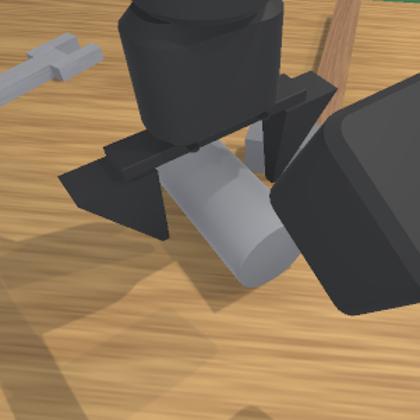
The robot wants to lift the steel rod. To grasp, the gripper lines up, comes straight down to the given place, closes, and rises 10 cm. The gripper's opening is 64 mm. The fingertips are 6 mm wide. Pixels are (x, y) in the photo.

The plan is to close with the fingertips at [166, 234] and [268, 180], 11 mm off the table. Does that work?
Yes
